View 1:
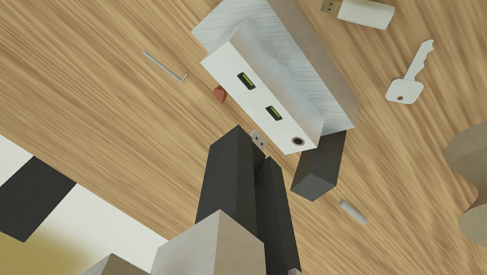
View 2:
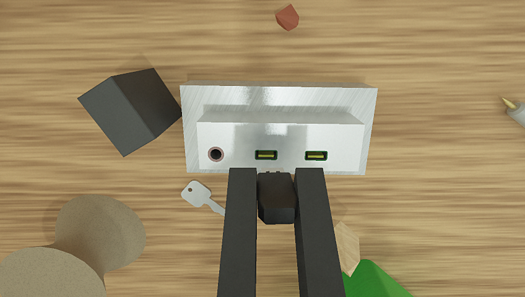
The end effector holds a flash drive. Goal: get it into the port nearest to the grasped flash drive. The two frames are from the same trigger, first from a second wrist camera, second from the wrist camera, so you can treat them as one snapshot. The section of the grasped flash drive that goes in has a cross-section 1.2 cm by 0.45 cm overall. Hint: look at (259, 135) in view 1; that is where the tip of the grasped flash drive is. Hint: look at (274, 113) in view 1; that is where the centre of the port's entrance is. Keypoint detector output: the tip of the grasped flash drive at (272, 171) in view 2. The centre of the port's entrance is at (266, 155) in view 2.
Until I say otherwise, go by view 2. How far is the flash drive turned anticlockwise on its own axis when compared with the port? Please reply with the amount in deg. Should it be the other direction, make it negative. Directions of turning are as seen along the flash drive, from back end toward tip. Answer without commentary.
1
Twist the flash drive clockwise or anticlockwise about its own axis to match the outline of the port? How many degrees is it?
Clockwise, 1°
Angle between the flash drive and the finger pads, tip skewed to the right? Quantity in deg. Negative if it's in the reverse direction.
-2
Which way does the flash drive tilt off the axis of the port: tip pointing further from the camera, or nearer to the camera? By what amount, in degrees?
0°
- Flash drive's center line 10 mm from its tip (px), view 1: (254, 146)
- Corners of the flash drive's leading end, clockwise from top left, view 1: (251, 130), (256, 128), (267, 141), (262, 142)
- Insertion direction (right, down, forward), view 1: [0.36, -0.73, 0.58]
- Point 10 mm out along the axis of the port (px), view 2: (266, 161)
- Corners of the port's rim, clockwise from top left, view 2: (255, 150), (276, 151), (276, 159), (255, 158)
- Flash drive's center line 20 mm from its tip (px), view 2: (274, 189)
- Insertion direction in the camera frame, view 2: [0.00, -0.34, 0.94]
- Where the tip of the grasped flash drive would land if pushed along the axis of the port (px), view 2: (270, 154)
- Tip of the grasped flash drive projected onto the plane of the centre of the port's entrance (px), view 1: (271, 110)
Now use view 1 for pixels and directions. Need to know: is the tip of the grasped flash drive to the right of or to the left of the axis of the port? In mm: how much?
Left, 2.6 mm
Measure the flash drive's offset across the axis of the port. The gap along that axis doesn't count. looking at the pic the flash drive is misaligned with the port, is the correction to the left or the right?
to the right
